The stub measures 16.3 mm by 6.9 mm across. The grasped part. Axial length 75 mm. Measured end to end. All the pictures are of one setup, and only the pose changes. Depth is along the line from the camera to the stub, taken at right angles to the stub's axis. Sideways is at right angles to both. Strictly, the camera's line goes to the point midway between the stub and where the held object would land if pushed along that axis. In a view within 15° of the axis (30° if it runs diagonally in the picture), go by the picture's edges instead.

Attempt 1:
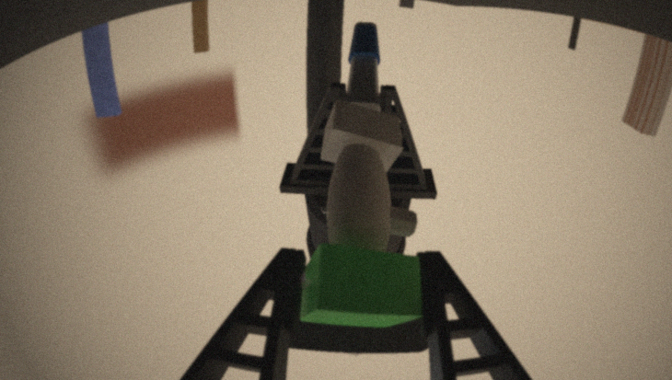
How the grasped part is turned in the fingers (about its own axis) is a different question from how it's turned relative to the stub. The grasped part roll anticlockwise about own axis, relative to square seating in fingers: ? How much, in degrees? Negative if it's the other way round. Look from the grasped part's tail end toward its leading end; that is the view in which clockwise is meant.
-20
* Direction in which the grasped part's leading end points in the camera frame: [0.00, -0.79, 0.61]
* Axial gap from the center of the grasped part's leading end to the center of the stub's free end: 11.3 mm

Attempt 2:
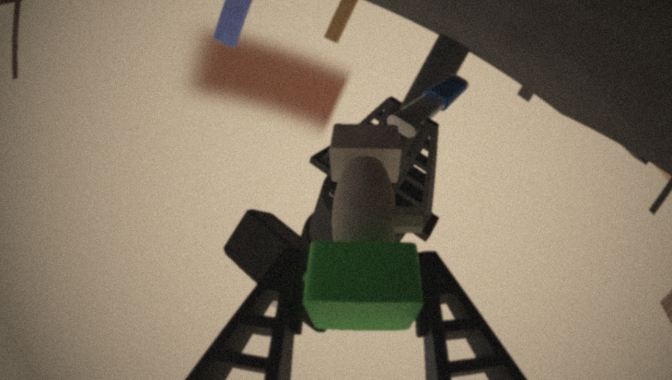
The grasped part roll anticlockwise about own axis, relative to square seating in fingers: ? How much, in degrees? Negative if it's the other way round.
0
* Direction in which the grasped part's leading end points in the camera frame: [0.00, -0.68, 0.73]
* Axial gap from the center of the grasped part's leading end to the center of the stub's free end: 28.0 mm

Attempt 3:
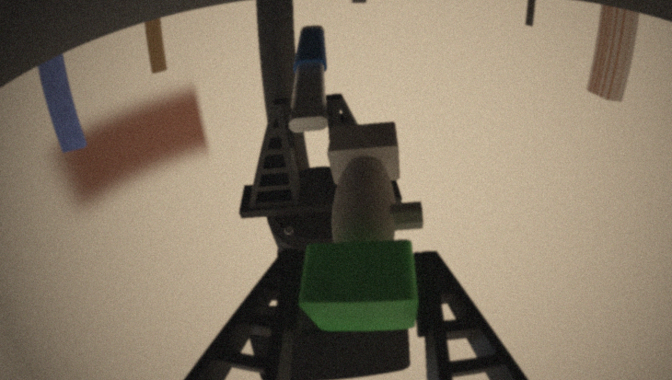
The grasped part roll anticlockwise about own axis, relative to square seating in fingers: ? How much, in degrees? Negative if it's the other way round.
+8
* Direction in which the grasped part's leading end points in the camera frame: [0.00, -0.68, 0.73]
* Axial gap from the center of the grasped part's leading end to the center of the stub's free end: 2.4 mm

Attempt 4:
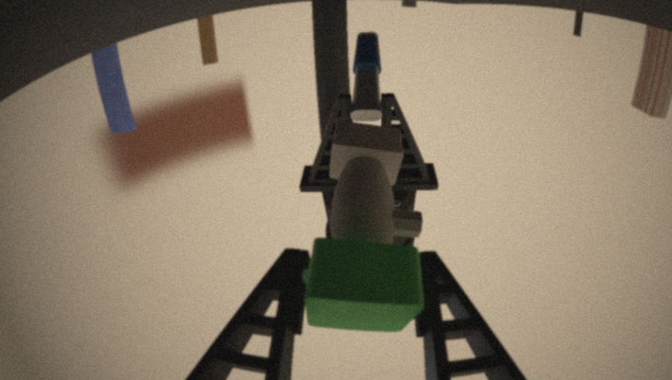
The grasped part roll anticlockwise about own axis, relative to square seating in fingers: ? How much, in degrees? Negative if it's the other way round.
-7
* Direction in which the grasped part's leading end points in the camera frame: [0.02, -0.68, 0.73]
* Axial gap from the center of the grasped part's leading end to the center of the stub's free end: 28.1 mm

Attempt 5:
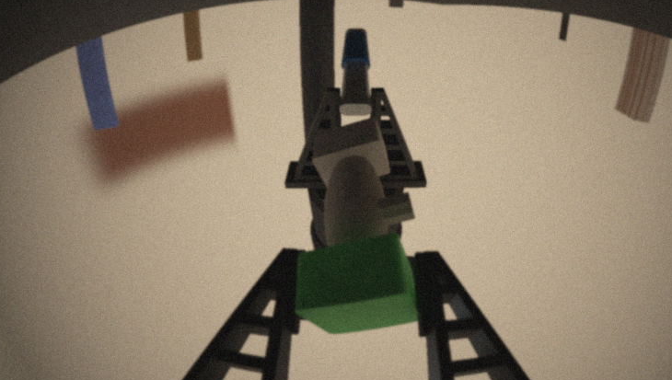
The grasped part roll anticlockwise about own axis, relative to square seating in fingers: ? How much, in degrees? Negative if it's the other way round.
+18
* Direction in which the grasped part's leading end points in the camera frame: [-0.08, -0.68, 0.73]
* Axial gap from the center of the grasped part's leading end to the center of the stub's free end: 26.7 mm

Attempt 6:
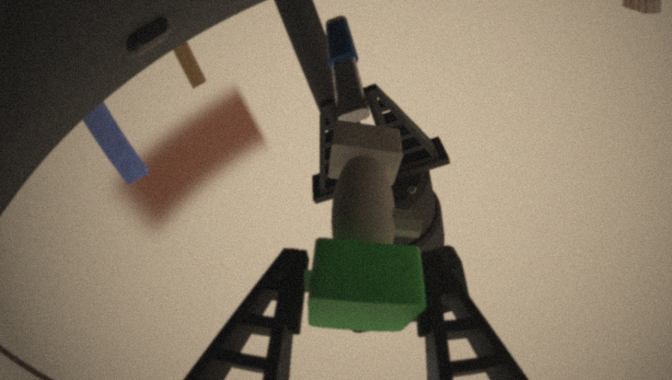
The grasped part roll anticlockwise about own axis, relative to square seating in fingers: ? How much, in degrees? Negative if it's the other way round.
-8
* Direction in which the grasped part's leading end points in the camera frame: [0.00, -0.68, 0.73]
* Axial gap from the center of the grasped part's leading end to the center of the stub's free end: 20.7 mm

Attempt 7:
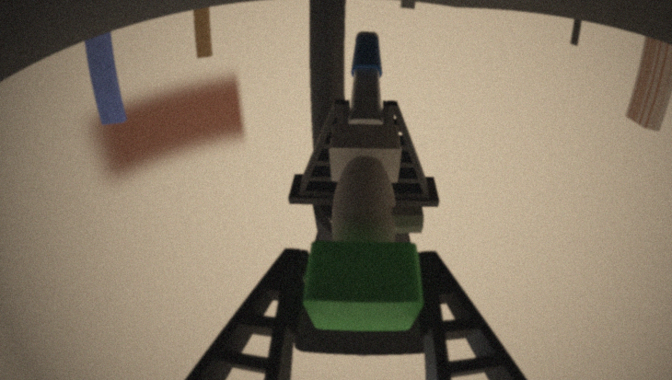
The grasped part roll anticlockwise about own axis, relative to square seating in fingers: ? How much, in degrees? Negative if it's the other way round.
0
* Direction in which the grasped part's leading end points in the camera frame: [0.00, -0.68, 0.73]
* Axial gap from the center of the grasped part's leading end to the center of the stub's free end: 11.6 mm

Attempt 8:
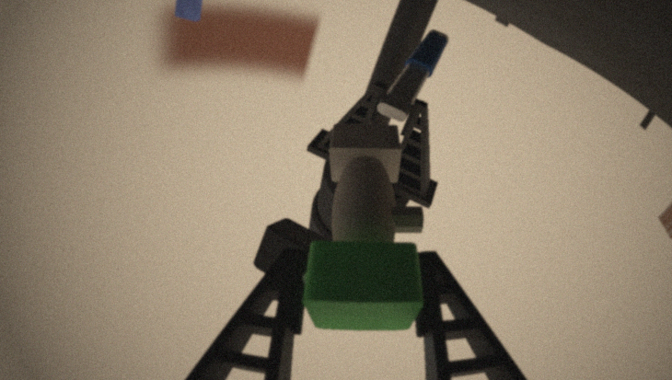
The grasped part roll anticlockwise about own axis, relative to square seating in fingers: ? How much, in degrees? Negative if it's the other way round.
0
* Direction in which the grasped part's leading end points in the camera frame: [0.00, -0.68, 0.73]
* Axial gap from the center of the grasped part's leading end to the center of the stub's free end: 31.3 mm
